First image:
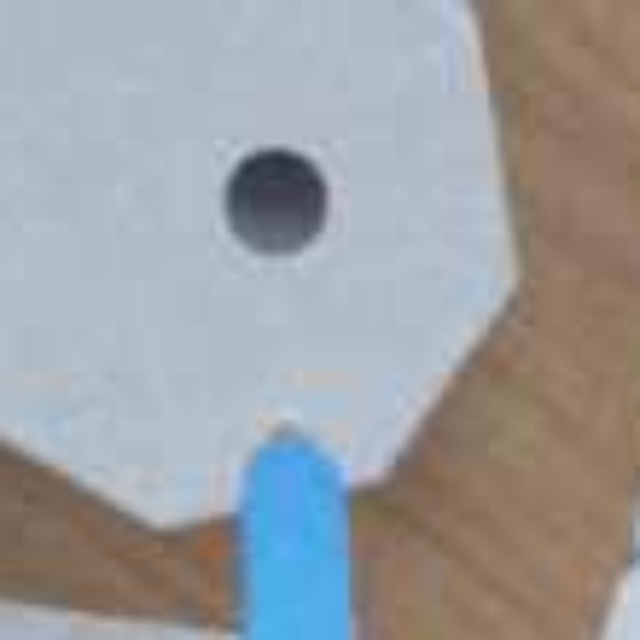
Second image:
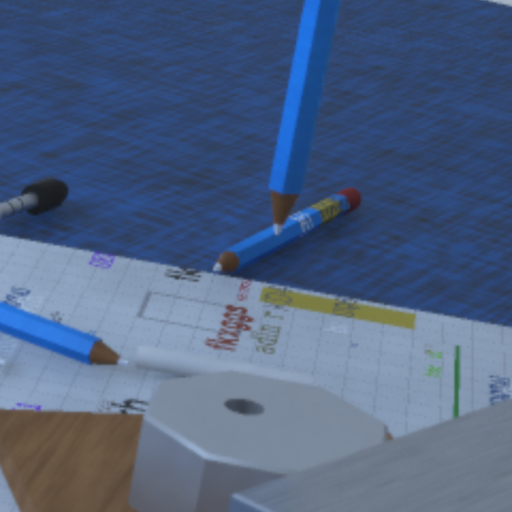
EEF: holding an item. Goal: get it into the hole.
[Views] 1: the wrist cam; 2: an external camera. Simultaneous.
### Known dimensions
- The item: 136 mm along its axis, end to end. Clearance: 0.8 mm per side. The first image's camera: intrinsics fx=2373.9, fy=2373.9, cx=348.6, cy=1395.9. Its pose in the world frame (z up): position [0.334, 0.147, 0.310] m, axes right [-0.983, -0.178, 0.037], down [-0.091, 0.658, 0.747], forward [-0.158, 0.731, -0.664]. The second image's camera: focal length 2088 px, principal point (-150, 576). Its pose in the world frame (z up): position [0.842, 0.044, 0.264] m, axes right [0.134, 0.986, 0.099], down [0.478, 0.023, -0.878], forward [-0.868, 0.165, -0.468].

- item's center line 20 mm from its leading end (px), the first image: (291, 522)
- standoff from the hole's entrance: 52 mm
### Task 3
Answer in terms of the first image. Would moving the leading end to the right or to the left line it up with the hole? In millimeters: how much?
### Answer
0 mm
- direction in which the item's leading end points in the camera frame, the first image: [-0.03, -0.74, 0.67]
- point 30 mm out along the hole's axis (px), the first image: (281, 325)
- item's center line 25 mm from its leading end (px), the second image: (294, 146)
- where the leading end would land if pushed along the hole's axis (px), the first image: (278, 196)
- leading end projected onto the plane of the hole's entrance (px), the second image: (241, 406)
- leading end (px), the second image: (276, 234)
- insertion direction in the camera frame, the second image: [-0.10, 0.88, 0.47]
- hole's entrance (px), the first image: (276, 203)
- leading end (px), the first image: (287, 419)
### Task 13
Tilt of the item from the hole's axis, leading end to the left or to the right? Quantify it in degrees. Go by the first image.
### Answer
0.2° right
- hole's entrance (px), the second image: (244, 406)
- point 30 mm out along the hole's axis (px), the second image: (264, 309)
